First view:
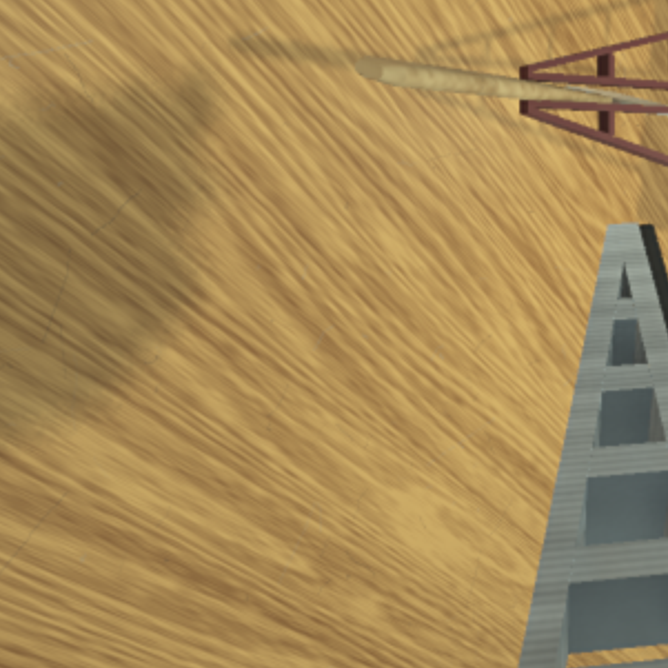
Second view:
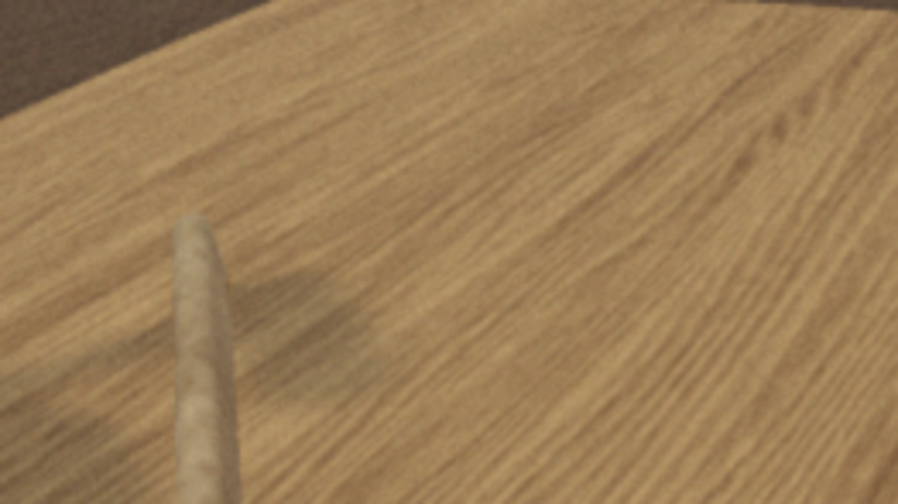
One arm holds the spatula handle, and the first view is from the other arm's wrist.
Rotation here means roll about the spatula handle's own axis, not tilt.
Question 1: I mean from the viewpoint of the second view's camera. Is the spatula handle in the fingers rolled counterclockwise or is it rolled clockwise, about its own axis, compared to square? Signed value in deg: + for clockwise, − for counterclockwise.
-15
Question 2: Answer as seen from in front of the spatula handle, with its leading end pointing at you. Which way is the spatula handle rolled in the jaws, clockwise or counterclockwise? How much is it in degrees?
Clockwise, 15 degrees
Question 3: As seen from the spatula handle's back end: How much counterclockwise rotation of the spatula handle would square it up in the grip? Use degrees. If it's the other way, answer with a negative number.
-15
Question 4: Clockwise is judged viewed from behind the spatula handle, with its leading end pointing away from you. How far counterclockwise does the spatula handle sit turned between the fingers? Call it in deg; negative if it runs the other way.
15
